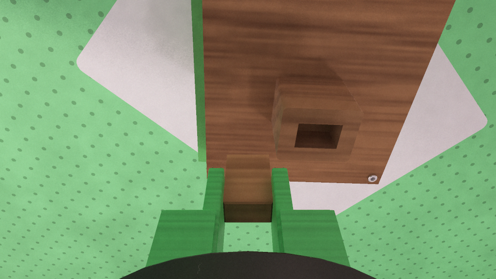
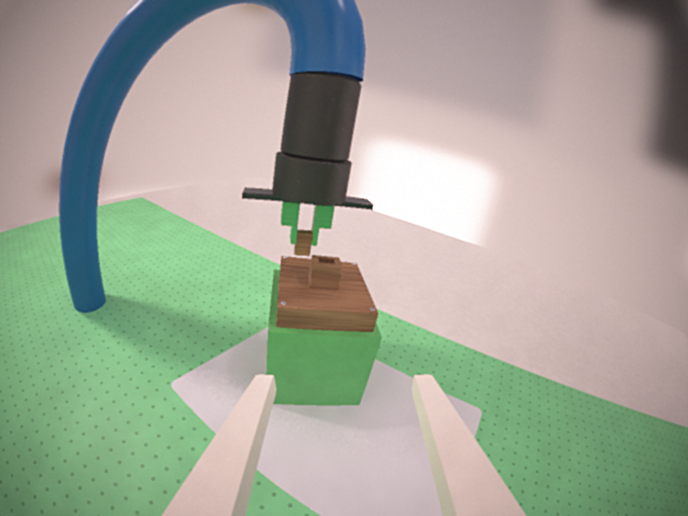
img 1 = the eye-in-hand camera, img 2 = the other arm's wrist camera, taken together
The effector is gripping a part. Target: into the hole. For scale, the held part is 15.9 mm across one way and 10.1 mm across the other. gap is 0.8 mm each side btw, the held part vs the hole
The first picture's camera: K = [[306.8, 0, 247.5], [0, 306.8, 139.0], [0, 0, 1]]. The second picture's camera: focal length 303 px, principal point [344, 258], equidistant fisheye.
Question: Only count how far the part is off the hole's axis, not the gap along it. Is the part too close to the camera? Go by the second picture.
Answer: Yes.

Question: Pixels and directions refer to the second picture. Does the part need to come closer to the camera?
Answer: No.

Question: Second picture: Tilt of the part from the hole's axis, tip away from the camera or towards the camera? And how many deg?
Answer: Away, 1°

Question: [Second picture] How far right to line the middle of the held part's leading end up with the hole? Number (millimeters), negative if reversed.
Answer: +26.6
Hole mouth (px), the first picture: [318, 136]
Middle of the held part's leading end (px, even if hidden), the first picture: [248, 163]
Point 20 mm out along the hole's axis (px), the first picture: [329, 169]
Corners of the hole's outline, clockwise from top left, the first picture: [298, 123], [343, 125], [336, 149], [294, 147]
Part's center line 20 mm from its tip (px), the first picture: [248, 203]
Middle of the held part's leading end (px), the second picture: [301, 253]
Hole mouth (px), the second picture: [326, 260]
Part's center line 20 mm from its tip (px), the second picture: [303, 235]
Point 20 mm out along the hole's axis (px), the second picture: [329, 243]
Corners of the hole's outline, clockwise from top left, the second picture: [318, 257], [334, 259], [335, 264], [318, 262]
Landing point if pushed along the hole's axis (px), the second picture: [300, 261]
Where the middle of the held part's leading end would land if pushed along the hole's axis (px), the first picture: [247, 149]

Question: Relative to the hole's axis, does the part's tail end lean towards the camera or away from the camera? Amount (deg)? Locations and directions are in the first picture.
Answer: Away, 1°

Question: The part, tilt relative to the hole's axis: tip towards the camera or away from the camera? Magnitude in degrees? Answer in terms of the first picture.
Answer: Towards, 1°
